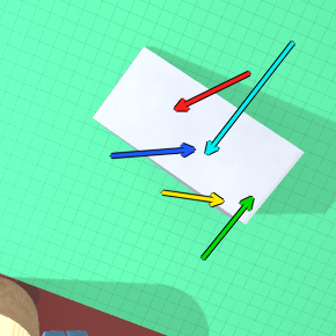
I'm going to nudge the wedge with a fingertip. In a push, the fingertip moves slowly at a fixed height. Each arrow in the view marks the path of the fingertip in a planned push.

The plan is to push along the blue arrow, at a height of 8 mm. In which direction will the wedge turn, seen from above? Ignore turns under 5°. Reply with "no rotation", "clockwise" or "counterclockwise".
clockwise
